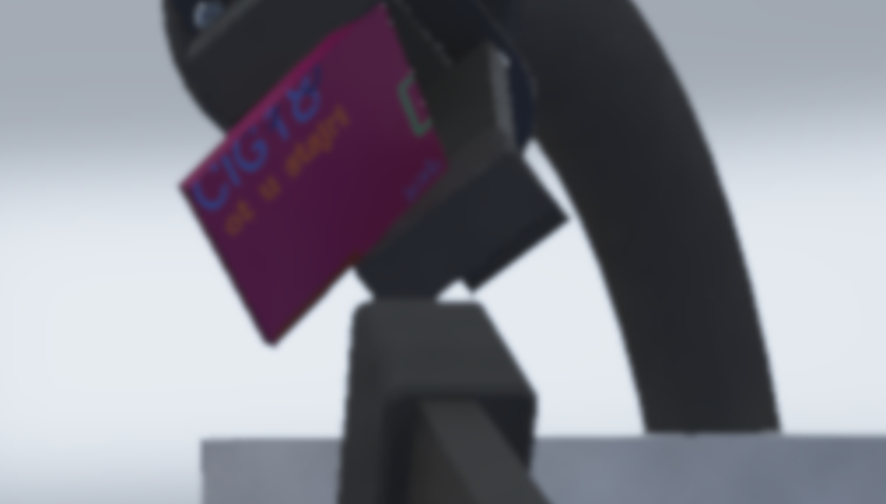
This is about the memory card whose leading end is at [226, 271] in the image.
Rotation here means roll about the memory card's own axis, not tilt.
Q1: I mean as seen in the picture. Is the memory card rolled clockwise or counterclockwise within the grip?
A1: Clockwise

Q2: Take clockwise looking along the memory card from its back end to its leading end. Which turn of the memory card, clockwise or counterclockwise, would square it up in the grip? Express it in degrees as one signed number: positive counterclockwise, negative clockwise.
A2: -26

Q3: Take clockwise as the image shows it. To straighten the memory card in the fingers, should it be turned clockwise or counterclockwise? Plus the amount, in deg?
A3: Counterclockwise, 26 deg

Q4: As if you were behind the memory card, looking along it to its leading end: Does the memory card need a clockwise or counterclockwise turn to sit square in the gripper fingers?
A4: Clockwise
